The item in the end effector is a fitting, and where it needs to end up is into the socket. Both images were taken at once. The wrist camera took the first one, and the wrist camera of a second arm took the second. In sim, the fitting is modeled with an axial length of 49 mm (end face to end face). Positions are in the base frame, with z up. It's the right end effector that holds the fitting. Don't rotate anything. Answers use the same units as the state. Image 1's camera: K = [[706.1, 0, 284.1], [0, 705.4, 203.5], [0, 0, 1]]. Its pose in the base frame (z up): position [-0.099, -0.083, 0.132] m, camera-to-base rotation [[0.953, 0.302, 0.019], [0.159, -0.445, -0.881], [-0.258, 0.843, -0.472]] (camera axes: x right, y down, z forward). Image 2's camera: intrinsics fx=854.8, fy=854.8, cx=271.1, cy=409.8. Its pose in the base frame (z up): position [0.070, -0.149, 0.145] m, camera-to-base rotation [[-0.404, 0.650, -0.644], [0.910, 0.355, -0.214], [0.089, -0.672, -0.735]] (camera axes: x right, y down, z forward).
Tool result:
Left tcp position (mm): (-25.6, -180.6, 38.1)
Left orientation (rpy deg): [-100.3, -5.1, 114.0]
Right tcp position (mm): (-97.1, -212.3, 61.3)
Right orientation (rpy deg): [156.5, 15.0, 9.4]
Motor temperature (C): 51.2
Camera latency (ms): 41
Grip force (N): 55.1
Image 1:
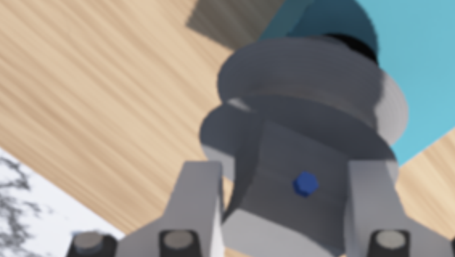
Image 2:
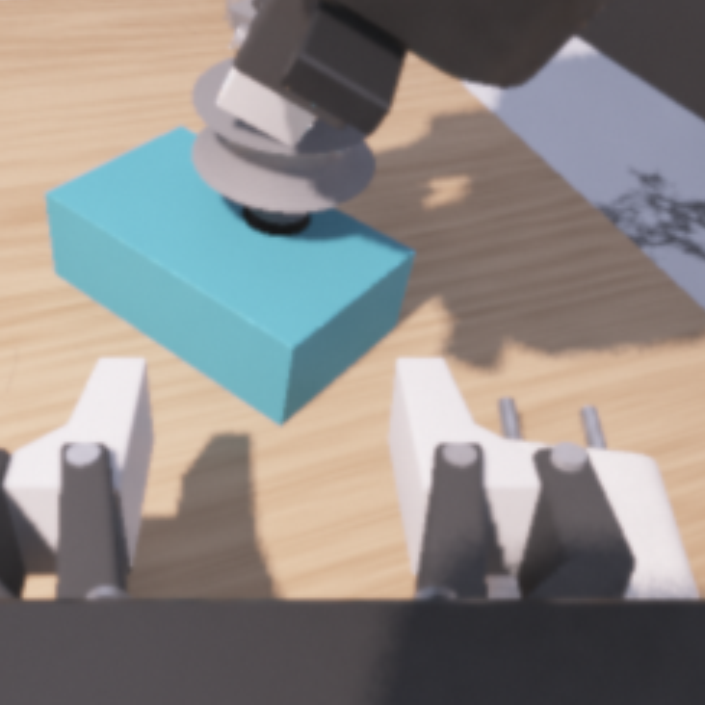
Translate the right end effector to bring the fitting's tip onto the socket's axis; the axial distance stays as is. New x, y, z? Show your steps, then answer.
Now at (-97.1, -212.3, 61.3)
Move by (4.3, 1.1, 0.0)
x: -97.1 + 4.3 = -92.8
y: -212.3 + 1.1 = -211.2
z: 61.3 + 0.0 = 61.3
Answer: (-92.8, -211.2, 61.3)
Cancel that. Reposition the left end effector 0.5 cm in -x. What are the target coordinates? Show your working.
Now at (-25.6, -180.6, 38.1)
Move by (-5.0, 0.0, 0.0)
x: -25.6 - 5.0 = -30.6
y: -180.6 + 0.0 = -180.6
z: 38.1 + 0.0 = 38.1
Answer: (-30.6, -180.6, 38.1)
